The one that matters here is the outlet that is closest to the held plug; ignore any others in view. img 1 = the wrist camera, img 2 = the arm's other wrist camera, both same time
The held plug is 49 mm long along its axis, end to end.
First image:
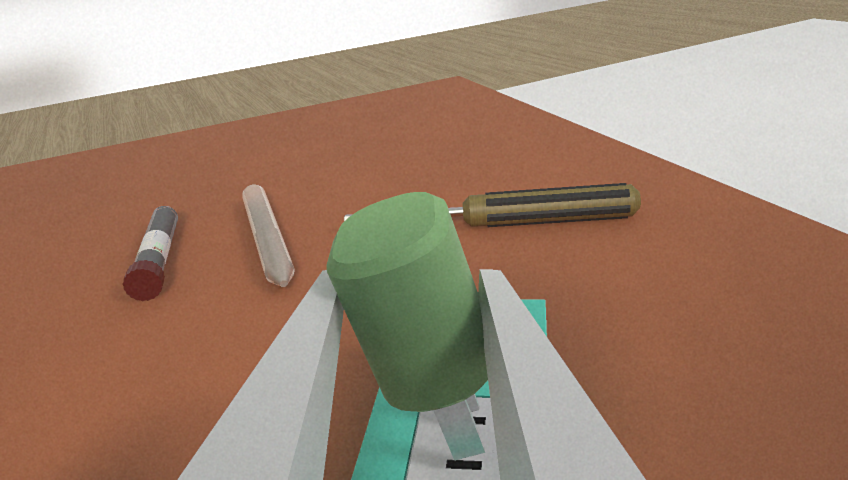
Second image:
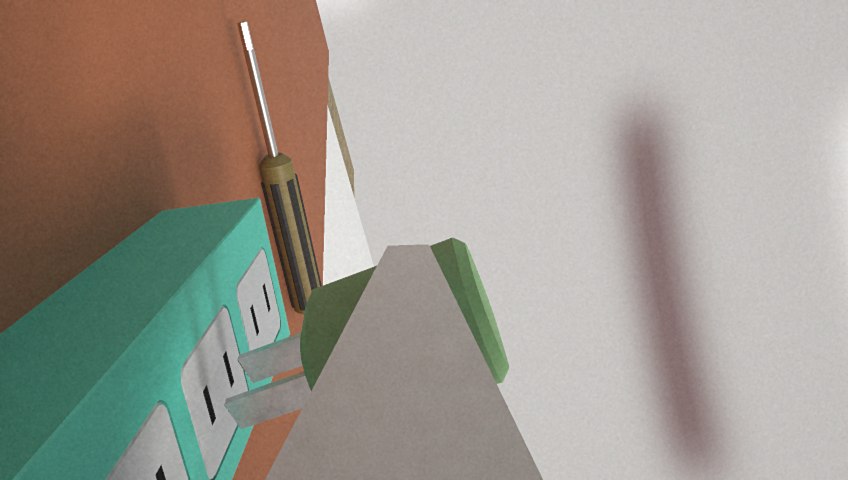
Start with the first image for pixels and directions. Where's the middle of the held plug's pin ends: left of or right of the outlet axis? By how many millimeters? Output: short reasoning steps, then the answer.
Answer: Tip at (467, 432), outlet at (466, 441)
Gap along the axis ≈ 3.9 mm
Pushed straight in, it lands at (469, 447)
Its miss has a component of 2.0 px right
Scale that way ≈ 4.81 px/mm
Offset = 2.0 / 4.81 = 0.4 mm
Answer: right, 0.4 mm
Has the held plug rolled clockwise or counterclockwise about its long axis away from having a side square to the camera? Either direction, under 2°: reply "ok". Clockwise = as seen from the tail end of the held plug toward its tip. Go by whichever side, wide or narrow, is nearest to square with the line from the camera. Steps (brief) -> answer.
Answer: Across its tip, its midline runs from (453, 436) to (482, 429)
Square to the camera, that would run from (453, 438) to (482, 427)
So it's rolled about 11° clockwise
Answer: clockwise
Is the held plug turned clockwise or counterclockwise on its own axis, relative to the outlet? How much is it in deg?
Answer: counterclockwise, 9°
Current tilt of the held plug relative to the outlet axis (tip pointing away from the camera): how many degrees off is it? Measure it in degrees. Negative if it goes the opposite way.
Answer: -2
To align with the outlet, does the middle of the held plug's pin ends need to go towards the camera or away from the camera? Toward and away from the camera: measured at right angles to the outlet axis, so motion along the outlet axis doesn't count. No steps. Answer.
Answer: away
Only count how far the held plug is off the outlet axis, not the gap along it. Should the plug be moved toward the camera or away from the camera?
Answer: away from the camera
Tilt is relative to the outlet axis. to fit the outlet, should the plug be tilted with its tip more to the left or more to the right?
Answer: left
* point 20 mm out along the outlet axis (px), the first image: (460, 365)
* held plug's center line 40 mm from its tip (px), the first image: (402, 268)
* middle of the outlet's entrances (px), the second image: (219, 386)
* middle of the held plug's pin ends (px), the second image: (238, 391)
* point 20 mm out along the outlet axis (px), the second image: (323, 373)
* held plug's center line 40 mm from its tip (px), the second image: (438, 320)
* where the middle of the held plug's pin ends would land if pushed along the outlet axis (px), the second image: (218, 393)
